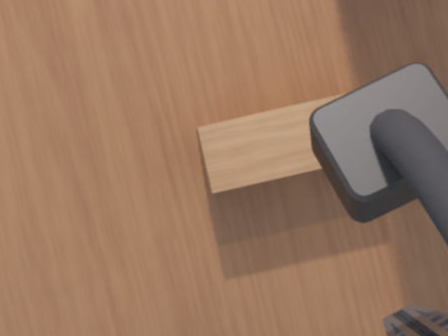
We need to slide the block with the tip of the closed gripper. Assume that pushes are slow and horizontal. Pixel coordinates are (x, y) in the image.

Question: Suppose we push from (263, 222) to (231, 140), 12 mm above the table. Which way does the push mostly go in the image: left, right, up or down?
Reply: up

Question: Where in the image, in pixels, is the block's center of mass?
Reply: (287, 142)

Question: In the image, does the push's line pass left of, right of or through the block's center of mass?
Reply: Left of it

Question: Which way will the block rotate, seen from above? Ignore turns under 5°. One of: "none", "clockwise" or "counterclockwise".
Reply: clockwise
